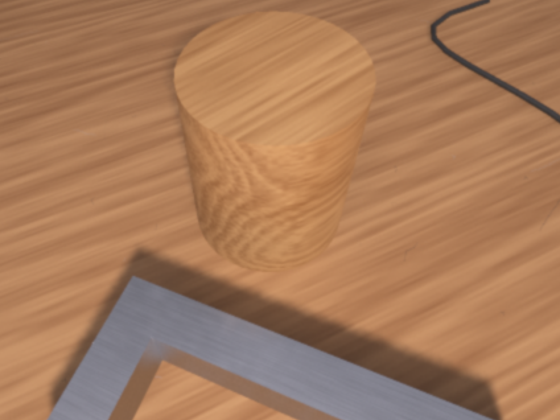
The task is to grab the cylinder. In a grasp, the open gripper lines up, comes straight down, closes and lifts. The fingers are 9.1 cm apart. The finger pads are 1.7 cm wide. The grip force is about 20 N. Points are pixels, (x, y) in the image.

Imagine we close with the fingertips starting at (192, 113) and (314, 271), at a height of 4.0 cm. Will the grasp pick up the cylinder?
Yes.
